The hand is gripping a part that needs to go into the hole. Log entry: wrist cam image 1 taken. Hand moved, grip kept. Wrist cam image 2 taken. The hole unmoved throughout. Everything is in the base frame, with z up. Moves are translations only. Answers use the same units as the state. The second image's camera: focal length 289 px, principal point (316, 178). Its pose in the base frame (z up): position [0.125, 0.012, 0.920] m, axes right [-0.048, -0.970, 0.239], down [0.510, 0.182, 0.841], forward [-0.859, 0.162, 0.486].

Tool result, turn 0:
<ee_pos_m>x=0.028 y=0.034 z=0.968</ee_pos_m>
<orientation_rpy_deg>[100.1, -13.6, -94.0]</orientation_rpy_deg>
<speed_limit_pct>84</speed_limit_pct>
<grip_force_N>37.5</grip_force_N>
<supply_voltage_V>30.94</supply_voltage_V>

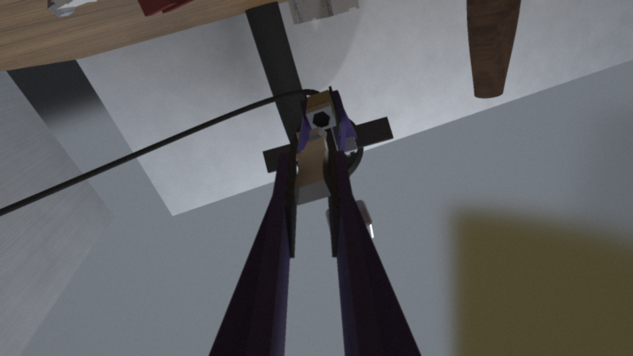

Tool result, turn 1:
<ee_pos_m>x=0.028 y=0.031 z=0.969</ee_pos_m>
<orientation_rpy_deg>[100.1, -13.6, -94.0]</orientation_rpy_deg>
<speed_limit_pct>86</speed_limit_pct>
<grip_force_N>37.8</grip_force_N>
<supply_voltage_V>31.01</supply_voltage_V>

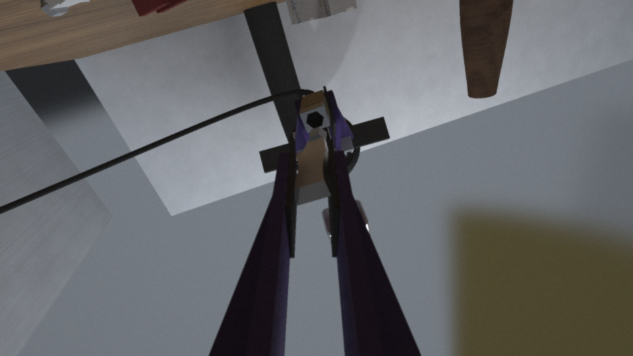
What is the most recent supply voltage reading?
31.01 V

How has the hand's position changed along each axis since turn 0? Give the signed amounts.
x=0.000 y=-0.003 z=0.001

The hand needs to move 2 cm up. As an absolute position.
x=0.028 y=0.031 z=0.989
